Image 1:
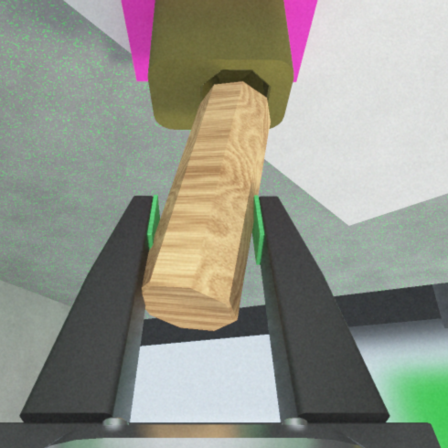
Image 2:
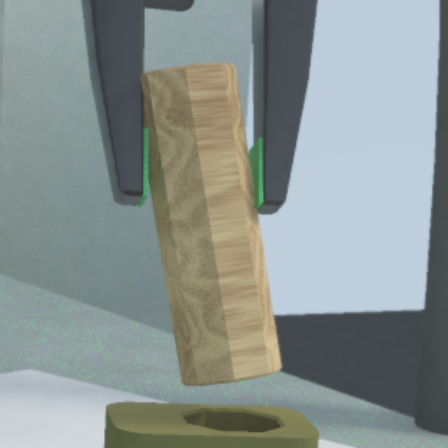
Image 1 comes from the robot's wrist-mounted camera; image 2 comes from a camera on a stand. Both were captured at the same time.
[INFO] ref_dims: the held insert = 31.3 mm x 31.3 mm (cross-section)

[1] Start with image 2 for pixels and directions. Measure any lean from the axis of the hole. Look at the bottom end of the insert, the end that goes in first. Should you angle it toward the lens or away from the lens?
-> away
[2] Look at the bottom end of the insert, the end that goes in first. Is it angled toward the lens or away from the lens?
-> toward
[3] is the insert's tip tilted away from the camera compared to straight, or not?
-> no
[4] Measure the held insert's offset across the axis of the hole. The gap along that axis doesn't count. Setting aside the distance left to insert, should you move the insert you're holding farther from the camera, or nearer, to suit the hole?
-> Nearer
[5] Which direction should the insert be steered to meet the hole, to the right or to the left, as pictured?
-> It should be steered to the right.
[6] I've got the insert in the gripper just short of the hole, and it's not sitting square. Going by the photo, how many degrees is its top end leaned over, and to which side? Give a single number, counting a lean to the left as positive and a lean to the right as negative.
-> 13°
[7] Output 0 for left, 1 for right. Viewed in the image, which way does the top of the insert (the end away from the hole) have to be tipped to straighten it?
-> 1
